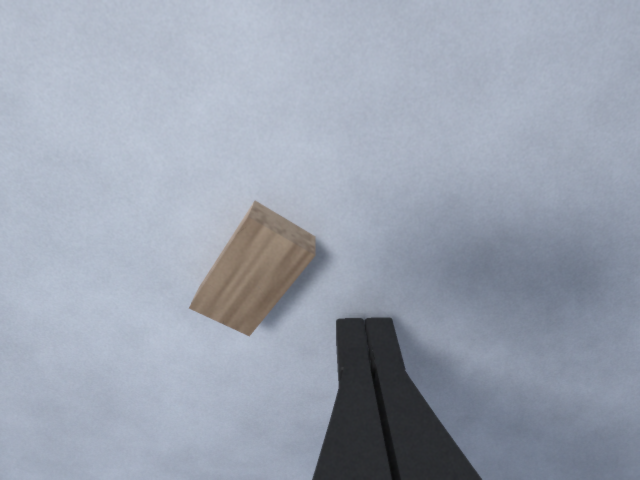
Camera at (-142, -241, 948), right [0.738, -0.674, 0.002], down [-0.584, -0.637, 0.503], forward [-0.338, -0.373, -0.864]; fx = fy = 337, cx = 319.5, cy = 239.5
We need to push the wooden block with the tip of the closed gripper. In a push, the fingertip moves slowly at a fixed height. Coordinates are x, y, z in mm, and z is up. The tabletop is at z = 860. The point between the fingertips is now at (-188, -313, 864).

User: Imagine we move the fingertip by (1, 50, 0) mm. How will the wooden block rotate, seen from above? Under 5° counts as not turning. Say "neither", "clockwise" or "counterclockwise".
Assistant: counterclockwise
